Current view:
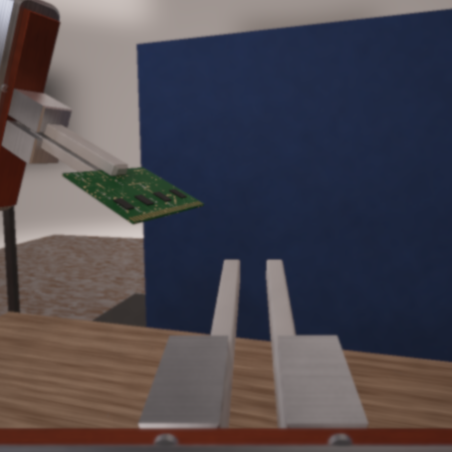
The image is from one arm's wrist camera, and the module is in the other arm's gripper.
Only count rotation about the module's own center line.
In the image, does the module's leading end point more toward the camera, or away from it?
Toward
